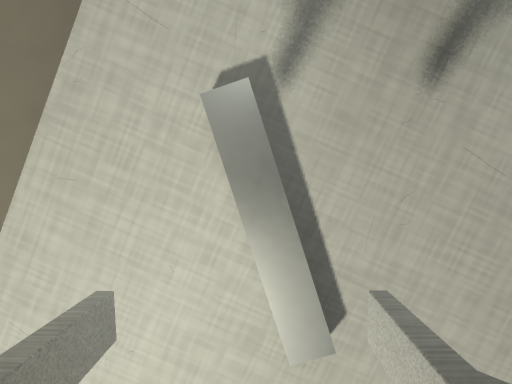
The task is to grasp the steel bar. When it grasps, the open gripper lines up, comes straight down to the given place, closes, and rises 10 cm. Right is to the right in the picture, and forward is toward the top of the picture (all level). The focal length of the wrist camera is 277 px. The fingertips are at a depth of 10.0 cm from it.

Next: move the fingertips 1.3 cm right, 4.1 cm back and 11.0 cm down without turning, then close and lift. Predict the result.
It swings in the fingers, since they grip too far from its center of mass.

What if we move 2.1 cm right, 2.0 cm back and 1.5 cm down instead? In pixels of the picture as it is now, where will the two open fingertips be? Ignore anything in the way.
(184, 342) and (403, 343)

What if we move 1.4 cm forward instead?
(113, 278) and (369, 277)

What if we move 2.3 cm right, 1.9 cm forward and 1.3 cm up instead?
(162, 279) and (463, 278)

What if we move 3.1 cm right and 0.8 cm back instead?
(199, 337) and (456, 338)

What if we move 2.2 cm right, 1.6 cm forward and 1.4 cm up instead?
(160, 292) and (464, 292)

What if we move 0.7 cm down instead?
(124, 306) and (361, 307)

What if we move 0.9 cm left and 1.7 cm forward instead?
(89, 269) and (344, 268)
